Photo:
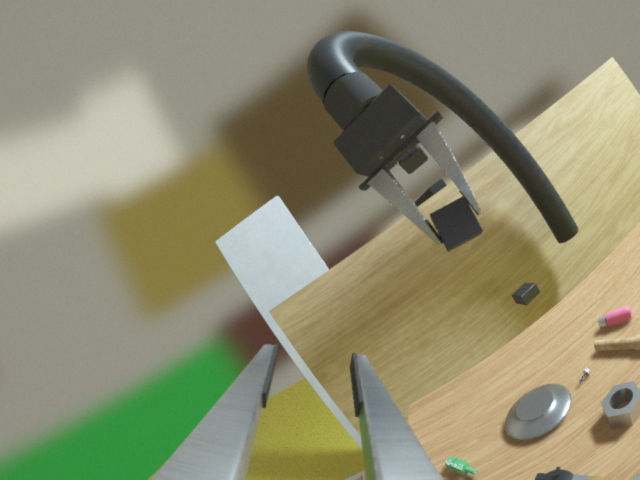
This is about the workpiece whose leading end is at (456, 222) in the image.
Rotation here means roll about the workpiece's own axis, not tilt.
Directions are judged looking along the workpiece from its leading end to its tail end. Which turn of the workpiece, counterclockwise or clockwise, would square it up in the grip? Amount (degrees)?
7.9 deg counterclockwise
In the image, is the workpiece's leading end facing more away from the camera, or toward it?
Toward
